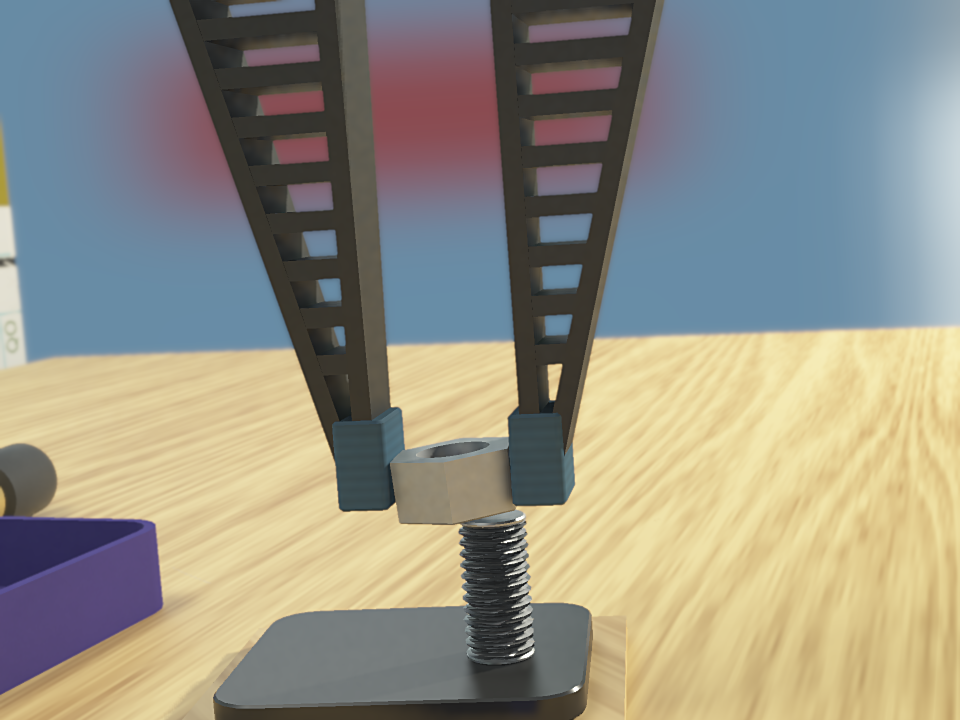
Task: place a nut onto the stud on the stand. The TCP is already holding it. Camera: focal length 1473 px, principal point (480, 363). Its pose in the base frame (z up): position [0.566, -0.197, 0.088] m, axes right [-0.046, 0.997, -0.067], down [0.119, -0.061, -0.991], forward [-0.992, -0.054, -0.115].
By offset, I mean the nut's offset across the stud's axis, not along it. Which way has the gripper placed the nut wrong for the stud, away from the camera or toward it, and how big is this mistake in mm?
Toward the camera, 5 mm.
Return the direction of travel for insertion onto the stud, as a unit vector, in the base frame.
[0.00, 0.00, -1.00]
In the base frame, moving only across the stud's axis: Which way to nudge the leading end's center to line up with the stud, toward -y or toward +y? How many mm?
+y, 5 mm
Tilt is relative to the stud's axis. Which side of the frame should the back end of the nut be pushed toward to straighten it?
Right
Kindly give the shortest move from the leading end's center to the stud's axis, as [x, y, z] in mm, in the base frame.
[-5.4, 4.6, 0.0]
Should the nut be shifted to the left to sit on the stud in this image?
No
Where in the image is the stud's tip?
(491, 515)
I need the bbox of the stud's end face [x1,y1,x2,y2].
[457, 507, 525, 523]
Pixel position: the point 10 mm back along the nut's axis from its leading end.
(452, 450)
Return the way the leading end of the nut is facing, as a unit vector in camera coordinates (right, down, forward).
[0.14, 0.98, 0.11]
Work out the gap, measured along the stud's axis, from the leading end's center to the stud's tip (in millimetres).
2 mm
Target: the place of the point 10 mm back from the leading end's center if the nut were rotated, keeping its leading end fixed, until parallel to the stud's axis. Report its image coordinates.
(457, 450)
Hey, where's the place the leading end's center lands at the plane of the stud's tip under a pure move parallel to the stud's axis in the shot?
(462, 524)
